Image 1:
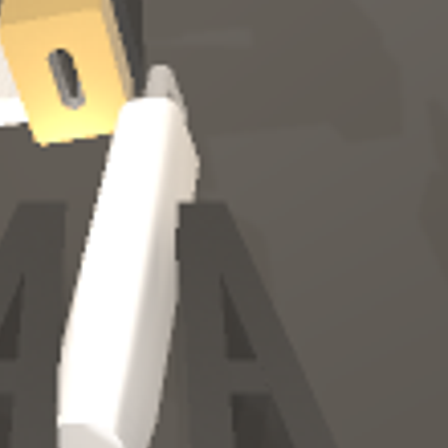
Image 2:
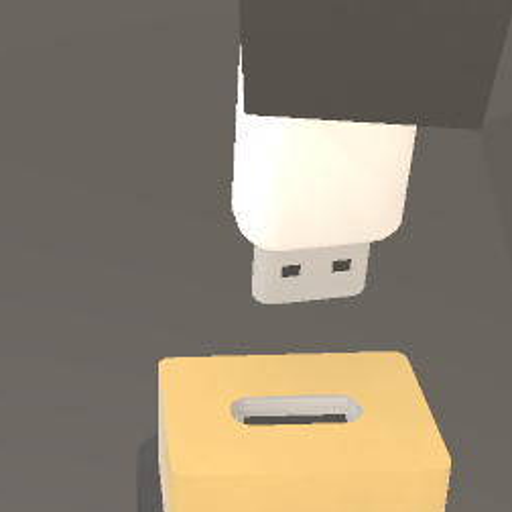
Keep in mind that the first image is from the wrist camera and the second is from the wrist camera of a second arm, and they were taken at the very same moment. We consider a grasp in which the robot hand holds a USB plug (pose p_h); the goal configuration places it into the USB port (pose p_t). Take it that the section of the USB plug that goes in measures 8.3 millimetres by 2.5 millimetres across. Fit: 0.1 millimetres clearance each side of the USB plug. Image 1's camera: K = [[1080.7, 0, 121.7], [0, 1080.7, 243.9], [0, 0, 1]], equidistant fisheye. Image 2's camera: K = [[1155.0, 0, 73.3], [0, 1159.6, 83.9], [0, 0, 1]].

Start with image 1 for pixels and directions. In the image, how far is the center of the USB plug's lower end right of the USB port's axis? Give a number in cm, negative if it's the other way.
1.1
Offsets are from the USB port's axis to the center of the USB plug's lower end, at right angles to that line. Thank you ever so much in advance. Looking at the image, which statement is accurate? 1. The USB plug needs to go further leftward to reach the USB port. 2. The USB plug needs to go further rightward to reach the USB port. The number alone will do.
1
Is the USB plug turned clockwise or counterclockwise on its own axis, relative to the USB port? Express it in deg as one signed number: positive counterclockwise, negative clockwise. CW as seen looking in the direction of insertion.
6
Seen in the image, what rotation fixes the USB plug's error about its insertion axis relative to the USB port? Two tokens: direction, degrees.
clockwise 6
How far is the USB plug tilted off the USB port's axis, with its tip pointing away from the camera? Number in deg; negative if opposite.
-1
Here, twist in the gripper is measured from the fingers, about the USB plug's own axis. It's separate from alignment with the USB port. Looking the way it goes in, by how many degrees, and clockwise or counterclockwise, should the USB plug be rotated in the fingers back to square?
It should be rotated 18° clockwise back to square.
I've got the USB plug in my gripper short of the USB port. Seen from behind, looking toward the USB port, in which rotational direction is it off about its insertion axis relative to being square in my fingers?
Counter-clockwise
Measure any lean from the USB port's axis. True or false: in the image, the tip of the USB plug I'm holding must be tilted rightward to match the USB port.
False
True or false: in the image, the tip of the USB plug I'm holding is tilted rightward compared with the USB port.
True
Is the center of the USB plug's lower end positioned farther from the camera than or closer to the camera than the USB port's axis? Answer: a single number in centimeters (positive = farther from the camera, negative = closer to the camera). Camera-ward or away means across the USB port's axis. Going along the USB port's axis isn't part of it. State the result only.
0.0
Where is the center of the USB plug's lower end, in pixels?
x=168, y=92
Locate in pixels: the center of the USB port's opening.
x=66, y=79
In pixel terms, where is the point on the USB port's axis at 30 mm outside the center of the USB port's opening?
x=54, y=289
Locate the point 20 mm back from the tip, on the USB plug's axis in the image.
x=141, y=227
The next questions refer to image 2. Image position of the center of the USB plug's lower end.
x=307, y=290
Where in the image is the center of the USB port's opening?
x=295, y=409
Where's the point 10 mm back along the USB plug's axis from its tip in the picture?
x=318, y=183
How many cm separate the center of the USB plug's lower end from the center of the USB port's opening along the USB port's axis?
0.2 cm
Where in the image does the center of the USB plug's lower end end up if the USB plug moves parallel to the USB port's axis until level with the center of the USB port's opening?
x=306, y=310
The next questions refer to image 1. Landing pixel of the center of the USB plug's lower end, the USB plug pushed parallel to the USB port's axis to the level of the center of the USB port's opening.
x=168, y=82
